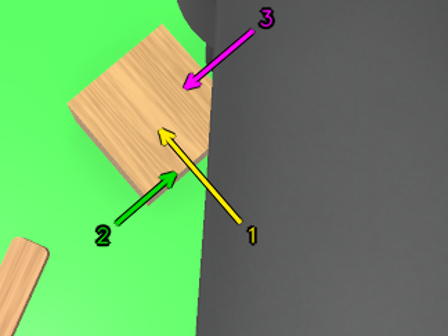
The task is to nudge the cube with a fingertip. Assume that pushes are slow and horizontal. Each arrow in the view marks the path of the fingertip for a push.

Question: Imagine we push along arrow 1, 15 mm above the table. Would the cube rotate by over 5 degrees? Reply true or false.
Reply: false
